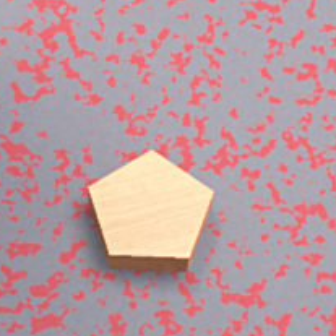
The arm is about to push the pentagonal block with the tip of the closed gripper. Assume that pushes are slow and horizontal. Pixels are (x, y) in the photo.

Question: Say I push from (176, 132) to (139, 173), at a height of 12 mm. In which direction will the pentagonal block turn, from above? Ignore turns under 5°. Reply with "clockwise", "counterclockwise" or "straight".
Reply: counterclockwise
